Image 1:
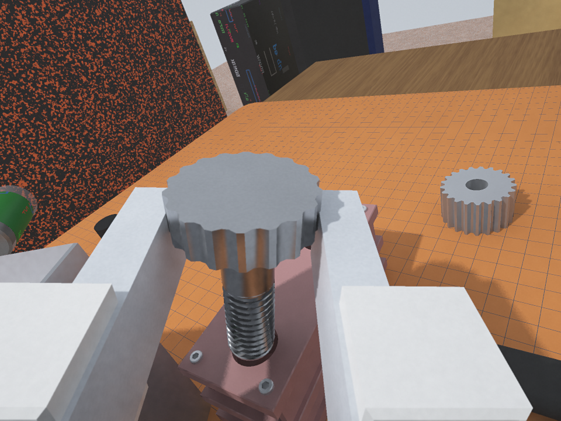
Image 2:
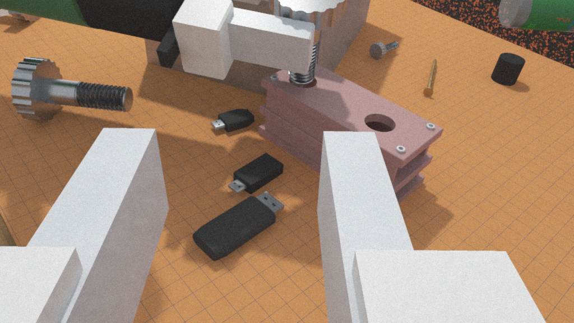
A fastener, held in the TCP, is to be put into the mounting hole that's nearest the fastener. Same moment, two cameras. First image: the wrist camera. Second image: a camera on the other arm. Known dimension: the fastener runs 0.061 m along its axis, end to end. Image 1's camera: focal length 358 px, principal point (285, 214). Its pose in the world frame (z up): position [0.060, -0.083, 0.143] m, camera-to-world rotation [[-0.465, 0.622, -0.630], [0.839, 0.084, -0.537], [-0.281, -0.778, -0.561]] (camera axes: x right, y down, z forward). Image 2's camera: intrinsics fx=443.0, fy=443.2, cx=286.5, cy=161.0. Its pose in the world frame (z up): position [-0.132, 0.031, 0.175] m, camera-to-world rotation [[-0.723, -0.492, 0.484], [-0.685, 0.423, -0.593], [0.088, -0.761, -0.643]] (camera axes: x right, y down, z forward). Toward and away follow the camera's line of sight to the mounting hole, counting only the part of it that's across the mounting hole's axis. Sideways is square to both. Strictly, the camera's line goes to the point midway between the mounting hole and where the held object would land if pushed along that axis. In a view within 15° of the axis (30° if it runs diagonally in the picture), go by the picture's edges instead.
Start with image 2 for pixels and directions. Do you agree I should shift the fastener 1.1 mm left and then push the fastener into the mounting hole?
Not yet. That move goes the wrong way. Tilt the fastener's top 18° to the far side, pivoting on its tip. Shift the fastener 1.1 mm right. Then push it straight in.
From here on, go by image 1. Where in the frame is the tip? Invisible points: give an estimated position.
(251, 341)
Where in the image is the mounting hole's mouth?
(254, 343)
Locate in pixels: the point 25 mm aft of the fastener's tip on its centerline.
(248, 289)
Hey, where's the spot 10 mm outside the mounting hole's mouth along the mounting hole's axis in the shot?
(244, 326)
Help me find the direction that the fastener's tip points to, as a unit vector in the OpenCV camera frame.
[-0.02, 0.82, 0.57]
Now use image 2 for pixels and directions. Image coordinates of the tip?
(301, 75)
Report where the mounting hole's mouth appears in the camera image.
(303, 80)
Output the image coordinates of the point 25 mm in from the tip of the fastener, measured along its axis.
(304, 43)
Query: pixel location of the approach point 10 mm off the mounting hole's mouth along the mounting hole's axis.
(304, 65)
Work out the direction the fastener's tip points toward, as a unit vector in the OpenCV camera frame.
[-0.03, 0.54, 0.84]
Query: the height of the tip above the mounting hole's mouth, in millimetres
3.3
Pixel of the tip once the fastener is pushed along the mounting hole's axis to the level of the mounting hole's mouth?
(301, 80)
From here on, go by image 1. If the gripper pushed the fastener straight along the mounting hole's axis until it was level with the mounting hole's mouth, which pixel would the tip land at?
(254, 346)
